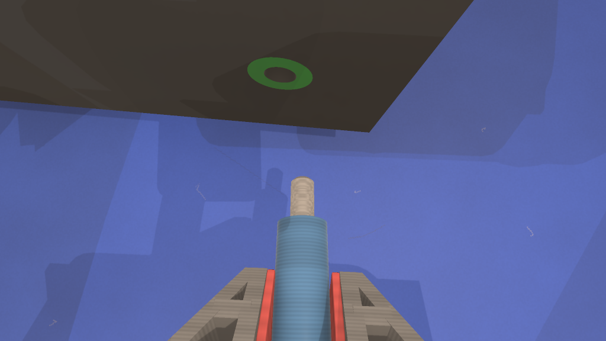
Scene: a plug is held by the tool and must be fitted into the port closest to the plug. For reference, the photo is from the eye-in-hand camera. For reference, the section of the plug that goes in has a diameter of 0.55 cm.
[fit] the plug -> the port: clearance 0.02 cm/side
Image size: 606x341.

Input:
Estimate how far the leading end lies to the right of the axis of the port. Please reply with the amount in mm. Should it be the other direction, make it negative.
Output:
6.8
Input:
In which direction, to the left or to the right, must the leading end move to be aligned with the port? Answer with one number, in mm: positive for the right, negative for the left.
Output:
-6.8
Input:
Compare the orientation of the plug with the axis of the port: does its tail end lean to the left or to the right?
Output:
right
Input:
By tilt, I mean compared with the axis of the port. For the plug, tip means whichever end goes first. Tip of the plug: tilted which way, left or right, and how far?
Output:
4° to the left
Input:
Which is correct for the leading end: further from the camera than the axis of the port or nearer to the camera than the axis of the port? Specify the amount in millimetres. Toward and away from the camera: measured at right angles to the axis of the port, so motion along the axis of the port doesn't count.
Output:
19.4 mm further
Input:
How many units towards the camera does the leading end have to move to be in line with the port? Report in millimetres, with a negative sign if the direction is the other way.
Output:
19.4
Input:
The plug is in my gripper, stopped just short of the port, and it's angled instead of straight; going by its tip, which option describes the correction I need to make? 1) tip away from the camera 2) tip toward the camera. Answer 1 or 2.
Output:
2
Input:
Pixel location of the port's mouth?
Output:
[280, 75]
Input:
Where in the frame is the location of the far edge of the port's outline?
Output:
[280, 82]
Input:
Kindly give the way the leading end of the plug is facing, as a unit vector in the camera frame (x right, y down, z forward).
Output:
[0.01, -0.88, 0.48]
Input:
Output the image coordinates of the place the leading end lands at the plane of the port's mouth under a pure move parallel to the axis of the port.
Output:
[308, 114]
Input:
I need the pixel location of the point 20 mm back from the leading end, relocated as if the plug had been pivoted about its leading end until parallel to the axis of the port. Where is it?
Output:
[294, 264]
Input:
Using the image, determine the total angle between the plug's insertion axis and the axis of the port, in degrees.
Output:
21
